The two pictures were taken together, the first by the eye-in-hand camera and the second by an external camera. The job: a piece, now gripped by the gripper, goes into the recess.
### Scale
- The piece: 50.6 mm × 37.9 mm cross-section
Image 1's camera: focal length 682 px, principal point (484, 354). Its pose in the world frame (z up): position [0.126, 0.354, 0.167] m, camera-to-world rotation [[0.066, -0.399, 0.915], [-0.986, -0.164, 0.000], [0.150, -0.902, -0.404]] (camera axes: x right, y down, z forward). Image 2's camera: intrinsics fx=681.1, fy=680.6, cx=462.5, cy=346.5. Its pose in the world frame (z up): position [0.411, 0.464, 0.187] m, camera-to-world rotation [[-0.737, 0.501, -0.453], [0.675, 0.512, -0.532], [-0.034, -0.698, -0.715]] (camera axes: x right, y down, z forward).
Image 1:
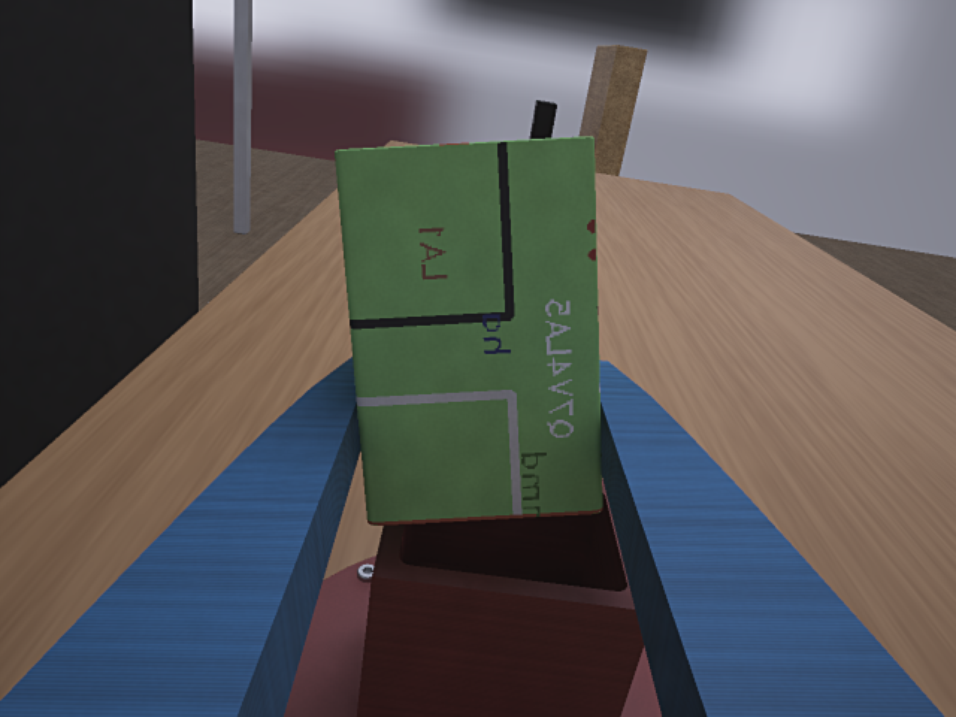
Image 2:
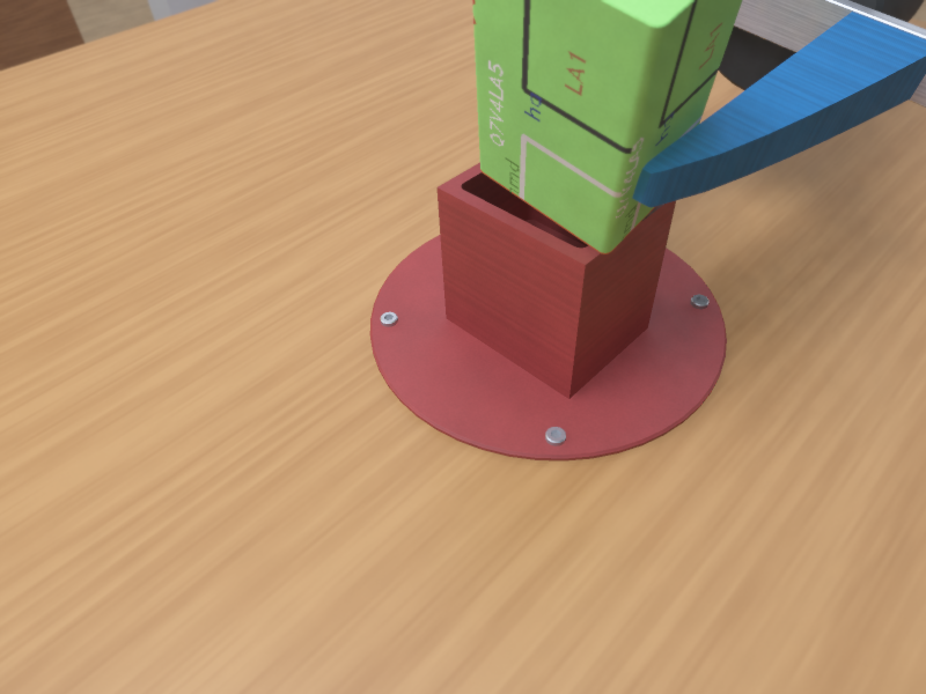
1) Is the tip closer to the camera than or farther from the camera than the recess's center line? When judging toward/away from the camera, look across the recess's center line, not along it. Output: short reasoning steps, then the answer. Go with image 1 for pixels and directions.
Image 1: tip at (484, 487), recess at (512, 522)
Image 2: tip at (578, 174), recess at (555, 190)
Let g be the gap along the axis, d the offset away from image 1's camera, and s the offset to the right in image 1
s ≈ -8.2 mm
In image 1 it looks 6.5 mm out along the axis: 0.8 g + 0.6 d + 0.02 s = 6.5
In image 2 it looks 5.2 mm out along the axis: 0.84 g - 0.39 d + 0.37 s = 5.2
Solving: g = 9.2 mm, d = -1.2 mm
=> closer
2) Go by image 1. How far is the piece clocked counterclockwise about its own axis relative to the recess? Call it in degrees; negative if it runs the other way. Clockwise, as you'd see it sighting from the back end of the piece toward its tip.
1
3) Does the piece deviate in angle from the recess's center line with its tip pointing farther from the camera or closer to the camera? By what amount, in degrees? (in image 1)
closer, 12 degrees
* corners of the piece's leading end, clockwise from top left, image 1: (388, 465), (578, 455), (604, 514), (365, 526)
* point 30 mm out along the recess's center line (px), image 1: (534, 416)
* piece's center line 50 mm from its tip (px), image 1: (472, 277)
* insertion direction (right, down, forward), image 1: [-0.15, 0.90, 0.40]
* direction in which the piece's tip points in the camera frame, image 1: [0.05, 0.98, 0.18]
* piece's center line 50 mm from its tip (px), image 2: (598, 37)
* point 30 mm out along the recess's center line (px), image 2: (561, 102)
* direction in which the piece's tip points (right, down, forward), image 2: [0.05, 0.44, 0.89]
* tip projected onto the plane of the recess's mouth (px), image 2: (575, 199)
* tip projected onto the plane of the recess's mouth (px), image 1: (478, 518)
